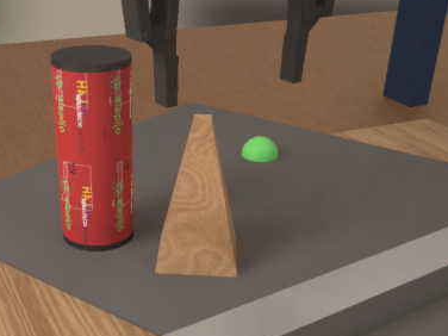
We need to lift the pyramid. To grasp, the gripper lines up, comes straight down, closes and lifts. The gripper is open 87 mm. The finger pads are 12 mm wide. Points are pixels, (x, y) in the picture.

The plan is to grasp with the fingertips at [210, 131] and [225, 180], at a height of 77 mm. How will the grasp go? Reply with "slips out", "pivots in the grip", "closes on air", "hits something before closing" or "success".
success
